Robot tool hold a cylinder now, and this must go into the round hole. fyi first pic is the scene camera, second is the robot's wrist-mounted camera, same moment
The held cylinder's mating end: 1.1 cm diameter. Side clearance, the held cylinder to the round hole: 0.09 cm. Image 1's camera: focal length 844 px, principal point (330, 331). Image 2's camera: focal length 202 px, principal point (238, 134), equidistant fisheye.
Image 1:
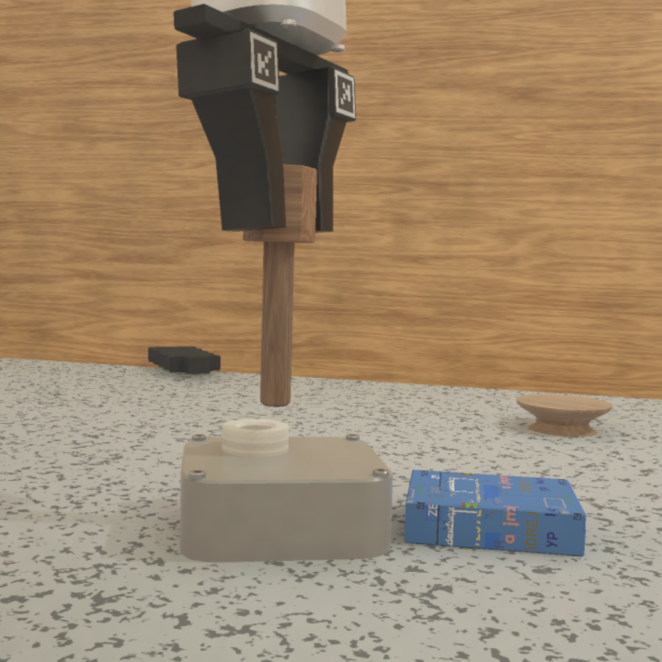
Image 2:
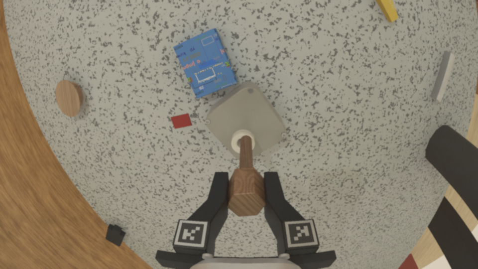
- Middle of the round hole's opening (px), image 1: (255, 425)
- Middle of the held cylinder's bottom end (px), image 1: (275, 404)
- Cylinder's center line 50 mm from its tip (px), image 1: (278, 265)
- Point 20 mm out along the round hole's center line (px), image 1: (256, 371)
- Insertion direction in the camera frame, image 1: [-0.03, 1.00, 0.09]
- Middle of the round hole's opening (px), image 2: (243, 143)
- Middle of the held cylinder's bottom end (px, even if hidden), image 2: (246, 139)
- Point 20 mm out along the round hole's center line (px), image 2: (242, 154)
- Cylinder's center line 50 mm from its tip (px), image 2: (246, 172)
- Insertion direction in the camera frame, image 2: [0.03, -0.47, 0.88]
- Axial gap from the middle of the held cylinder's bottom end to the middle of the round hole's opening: 9 mm
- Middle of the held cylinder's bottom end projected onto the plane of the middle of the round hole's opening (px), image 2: (246, 135)
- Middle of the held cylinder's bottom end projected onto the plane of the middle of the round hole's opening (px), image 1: (274, 430)

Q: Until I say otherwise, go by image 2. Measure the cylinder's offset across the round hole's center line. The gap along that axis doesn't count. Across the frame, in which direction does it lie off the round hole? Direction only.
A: right

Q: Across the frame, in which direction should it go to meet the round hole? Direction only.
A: left

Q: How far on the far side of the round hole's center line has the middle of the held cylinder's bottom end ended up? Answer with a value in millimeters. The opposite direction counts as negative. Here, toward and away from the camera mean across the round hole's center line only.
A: -10

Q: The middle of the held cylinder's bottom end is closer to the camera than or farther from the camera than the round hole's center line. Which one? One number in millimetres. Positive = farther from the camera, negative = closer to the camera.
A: -10

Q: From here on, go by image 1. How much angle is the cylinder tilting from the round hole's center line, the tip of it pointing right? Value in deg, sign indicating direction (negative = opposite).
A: 0.0
